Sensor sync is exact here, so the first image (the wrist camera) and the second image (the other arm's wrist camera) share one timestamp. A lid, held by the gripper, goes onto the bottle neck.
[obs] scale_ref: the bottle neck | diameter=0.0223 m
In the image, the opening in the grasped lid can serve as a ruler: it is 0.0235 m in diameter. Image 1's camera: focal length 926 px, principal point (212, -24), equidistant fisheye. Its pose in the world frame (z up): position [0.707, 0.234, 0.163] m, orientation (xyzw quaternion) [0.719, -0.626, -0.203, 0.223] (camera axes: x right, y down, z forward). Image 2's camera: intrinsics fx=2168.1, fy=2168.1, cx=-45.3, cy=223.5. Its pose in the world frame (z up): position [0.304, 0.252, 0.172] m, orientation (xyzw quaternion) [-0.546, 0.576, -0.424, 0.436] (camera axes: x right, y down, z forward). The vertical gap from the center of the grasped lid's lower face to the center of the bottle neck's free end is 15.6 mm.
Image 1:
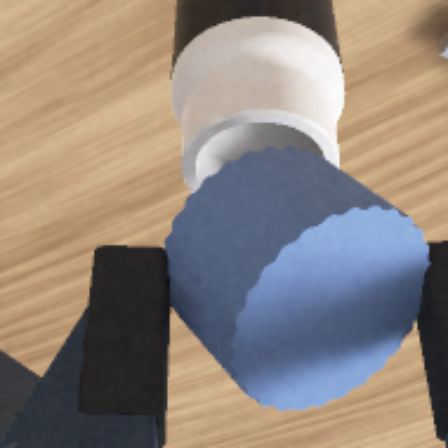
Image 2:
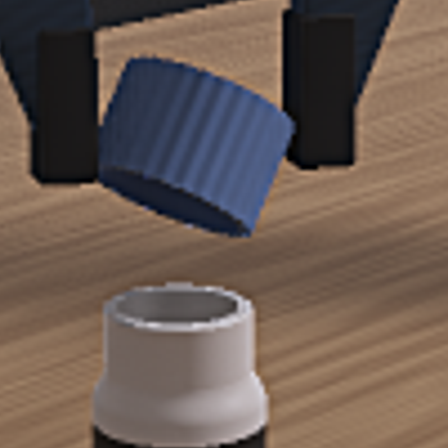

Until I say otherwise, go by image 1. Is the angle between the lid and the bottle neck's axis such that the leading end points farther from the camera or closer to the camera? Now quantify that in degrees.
18° farther
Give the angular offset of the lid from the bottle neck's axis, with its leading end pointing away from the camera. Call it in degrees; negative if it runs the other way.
18
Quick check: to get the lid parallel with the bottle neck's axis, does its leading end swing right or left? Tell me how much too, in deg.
30° right
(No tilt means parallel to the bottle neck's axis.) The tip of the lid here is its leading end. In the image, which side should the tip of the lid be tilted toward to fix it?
Right
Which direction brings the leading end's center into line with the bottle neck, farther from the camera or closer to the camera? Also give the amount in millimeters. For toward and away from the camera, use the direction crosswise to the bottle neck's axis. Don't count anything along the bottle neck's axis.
2.8 mm farther
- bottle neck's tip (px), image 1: (260, 168)
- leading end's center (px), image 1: (258, 243)
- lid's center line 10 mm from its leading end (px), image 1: (302, 282)
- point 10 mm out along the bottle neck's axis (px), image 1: (262, 223)
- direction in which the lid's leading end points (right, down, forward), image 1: [-0.47, -0.24, 0.85]
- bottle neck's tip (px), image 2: (177, 305)
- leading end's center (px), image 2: (166, 200)
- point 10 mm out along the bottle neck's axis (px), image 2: (176, 241)
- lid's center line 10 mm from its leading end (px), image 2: (191, 139)
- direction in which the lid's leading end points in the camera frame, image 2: [-0.39, 0.91, -0.14]
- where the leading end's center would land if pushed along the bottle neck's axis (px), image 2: (167, 300)
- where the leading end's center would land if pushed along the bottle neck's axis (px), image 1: (256, 154)
